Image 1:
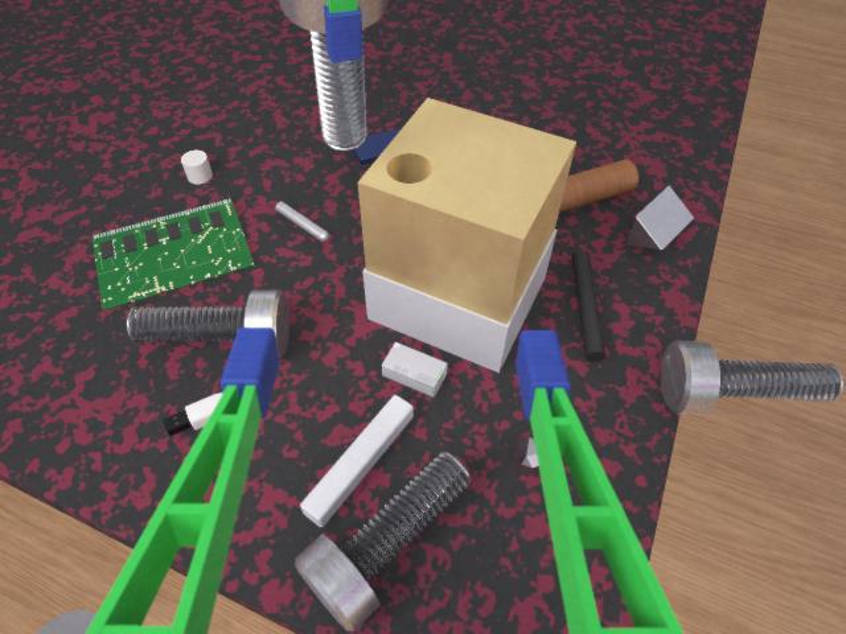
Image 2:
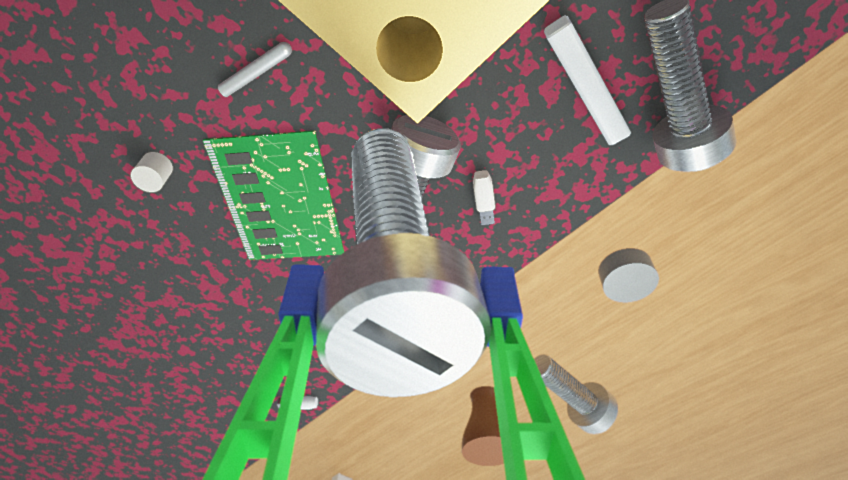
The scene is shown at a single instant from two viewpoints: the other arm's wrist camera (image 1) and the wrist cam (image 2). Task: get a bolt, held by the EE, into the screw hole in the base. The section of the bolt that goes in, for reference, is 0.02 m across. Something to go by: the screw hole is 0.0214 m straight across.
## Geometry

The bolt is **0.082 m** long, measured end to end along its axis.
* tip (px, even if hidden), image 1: (344, 135)
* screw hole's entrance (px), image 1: (409, 168)
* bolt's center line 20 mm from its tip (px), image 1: (341, 100)
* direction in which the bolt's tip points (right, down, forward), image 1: [-0.05, 0.50, 0.87]
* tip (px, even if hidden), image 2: (381, 154)
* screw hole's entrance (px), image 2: (409, 50)
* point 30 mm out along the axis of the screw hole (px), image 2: (405, 90)
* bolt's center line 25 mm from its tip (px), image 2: (387, 197)
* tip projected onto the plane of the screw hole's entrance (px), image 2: (385, 127)
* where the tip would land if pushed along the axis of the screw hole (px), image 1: (348, 167)
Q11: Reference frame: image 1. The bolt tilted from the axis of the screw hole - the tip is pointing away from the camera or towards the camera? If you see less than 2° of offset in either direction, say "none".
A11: away
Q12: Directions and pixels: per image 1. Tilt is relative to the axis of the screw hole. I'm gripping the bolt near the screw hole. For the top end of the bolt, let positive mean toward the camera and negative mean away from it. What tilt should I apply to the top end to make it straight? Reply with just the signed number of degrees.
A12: -8
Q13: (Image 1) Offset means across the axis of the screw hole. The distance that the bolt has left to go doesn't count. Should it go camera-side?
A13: Yes.
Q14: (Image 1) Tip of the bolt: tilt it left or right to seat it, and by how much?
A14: Right by 2°
